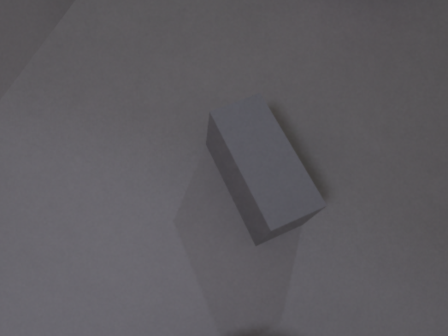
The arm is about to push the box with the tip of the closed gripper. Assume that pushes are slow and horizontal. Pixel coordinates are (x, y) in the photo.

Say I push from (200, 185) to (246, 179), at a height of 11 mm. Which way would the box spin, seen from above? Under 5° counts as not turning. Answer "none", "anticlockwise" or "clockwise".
none
